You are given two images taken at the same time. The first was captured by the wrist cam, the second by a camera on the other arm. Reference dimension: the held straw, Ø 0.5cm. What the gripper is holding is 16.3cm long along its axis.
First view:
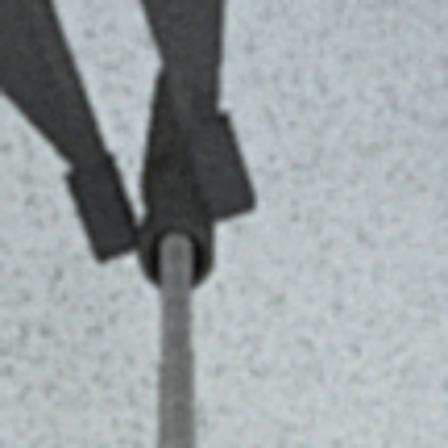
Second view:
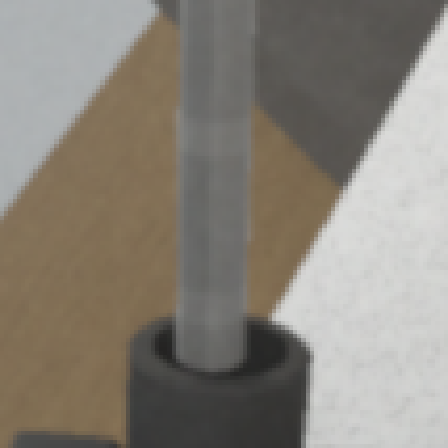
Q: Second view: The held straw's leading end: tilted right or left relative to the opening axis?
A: Right

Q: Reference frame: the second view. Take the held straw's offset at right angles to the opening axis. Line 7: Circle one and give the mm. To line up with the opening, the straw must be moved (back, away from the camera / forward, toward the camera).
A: Back, away from the camera, 2 mm

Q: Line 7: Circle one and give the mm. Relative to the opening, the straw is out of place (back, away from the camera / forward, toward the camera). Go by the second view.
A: Forward, toward the camera, 2 mm

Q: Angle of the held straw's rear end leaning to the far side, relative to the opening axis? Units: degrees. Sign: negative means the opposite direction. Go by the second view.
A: -1
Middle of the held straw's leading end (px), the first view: (176, 246)
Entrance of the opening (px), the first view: (176, 258)
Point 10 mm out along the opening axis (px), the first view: (175, 279)
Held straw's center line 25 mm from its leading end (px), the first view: (176, 297)
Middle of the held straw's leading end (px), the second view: (210, 354)
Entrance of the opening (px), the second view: (220, 346)
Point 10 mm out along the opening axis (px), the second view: (227, 221)
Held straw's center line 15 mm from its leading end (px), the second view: (214, 159)
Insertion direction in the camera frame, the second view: [-0.06, 0.98, 0.18]
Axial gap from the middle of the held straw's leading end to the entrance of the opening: 0 mm
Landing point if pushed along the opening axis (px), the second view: (210, 357)
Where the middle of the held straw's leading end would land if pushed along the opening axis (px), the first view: (176, 246)

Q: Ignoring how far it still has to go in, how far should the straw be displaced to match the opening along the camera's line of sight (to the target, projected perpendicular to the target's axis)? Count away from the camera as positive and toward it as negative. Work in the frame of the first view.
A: +2 mm

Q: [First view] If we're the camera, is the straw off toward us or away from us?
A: toward us
